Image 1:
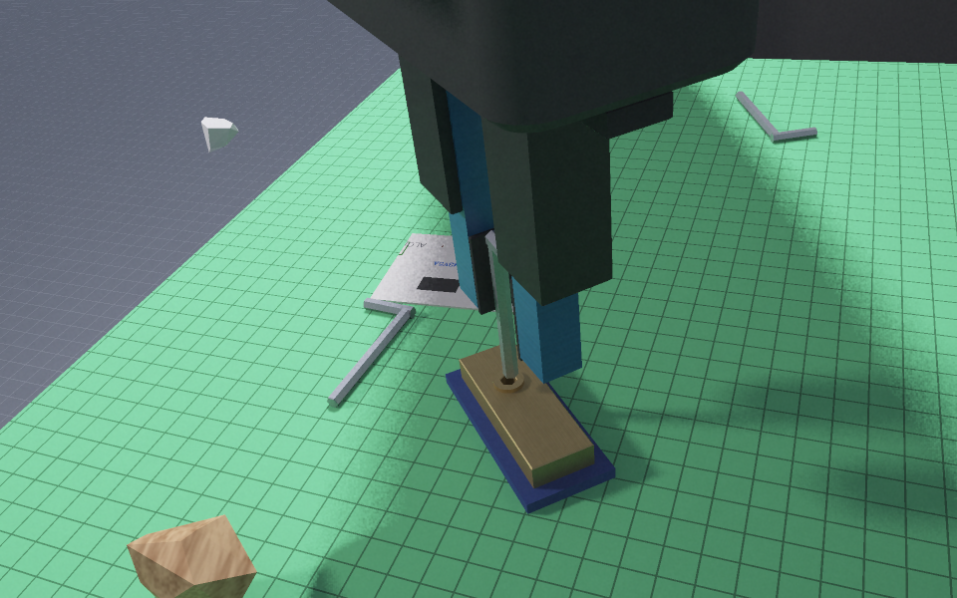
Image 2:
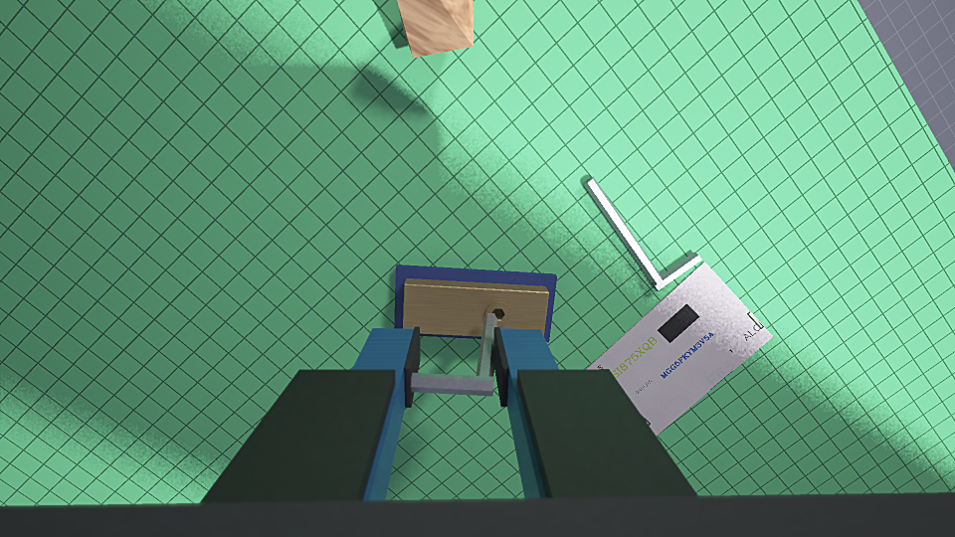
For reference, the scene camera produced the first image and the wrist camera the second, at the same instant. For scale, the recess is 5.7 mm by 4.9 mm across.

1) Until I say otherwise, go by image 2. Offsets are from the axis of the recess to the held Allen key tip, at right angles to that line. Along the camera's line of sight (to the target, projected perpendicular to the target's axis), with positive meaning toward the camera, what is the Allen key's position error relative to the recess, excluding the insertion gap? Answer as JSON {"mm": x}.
{"mm": 1.1}

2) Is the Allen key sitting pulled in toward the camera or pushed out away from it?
Pulled in toward the camera, 1.1 mm.

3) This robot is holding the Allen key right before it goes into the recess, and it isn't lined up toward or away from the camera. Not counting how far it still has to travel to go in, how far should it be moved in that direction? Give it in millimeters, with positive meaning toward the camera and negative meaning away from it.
-1.1 mm

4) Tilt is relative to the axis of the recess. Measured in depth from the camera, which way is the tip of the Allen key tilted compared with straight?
Away from the camera

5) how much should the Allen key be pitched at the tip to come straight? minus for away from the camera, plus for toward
+4°

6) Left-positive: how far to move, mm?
-3.3 mm

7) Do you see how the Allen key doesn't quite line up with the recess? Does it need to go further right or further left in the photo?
It needs to go further right.

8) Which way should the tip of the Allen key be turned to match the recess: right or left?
Left

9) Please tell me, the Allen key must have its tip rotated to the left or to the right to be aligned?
To the left.
